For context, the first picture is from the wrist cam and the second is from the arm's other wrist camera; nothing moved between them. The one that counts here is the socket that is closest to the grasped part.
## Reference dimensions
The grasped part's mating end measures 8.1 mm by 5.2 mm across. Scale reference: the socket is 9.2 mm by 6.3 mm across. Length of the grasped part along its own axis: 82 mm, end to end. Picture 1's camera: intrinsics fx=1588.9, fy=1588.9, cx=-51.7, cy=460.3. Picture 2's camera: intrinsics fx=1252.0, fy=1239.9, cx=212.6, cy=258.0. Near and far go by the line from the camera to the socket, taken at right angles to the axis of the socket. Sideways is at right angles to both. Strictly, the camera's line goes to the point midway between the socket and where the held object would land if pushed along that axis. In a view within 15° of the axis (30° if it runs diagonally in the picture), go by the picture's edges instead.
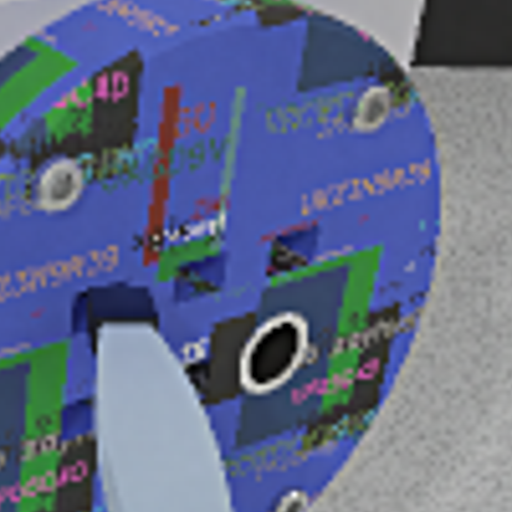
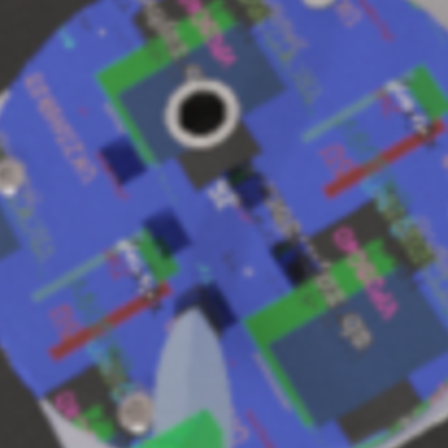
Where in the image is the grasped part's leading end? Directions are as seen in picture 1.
[117, 304]
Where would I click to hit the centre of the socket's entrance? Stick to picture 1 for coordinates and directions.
[100, 307]
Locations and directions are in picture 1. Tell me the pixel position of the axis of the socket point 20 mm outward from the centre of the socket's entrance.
[195, 378]
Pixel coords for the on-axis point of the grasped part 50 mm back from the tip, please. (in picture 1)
[163, 481]
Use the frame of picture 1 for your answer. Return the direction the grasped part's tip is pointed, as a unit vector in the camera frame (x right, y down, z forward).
[0.00, -0.45, 0.89]
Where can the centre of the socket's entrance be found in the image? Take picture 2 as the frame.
[212, 309]
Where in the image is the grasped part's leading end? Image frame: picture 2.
[200, 306]
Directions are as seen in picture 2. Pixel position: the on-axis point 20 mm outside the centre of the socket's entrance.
[191, 280]
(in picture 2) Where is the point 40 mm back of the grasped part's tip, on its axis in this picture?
[195, 390]
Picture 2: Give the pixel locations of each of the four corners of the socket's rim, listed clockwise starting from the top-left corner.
[184, 297], [214, 279], [239, 321], [209, 339]
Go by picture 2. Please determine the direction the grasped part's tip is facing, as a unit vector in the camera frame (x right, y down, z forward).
[0.01, -0.27, 0.96]
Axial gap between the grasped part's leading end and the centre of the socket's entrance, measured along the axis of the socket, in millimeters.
3 mm
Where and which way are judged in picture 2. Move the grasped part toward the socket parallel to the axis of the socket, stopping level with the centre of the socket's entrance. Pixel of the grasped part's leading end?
[202, 310]
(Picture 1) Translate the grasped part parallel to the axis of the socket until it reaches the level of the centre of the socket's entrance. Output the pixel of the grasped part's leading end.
[105, 296]
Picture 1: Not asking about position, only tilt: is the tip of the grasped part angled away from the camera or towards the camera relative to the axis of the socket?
Away
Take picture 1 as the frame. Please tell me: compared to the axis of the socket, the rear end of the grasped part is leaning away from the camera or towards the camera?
Towards
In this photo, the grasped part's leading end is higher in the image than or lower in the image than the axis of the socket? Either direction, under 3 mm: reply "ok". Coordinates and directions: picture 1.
ok
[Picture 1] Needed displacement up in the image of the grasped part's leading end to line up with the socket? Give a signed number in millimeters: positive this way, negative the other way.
-2
